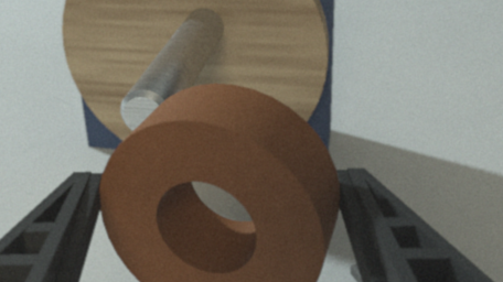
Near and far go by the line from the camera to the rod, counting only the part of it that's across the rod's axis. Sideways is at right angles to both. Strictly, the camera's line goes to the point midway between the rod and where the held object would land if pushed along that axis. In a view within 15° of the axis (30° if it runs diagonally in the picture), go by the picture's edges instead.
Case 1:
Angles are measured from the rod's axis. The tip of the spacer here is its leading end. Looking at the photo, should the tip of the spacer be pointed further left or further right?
It should be pointed further left.

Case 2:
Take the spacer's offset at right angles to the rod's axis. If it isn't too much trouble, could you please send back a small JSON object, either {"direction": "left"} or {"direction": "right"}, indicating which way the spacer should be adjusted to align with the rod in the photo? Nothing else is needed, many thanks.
{"direction": "left"}

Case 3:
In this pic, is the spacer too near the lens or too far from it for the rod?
Too near

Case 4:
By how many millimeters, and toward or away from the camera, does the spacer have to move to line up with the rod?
25 mm away from the camera.
